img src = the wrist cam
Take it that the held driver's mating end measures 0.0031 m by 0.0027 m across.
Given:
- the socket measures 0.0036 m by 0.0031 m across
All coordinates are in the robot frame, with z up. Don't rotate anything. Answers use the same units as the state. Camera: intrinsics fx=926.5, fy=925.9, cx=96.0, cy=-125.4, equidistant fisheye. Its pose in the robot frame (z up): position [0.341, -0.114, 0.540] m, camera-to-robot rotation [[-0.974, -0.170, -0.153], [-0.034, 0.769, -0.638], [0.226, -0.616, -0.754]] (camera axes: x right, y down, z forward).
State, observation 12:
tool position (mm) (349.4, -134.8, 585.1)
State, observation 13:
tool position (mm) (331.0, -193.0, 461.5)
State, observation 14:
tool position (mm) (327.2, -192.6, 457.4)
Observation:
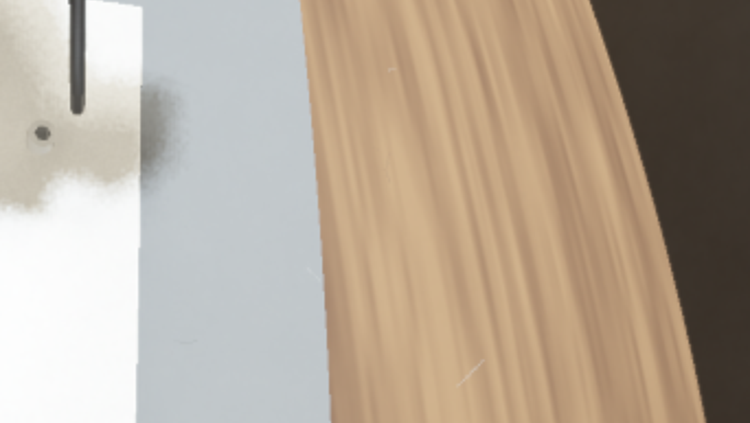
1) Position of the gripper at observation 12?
(349.4, -134.8, 585.1)
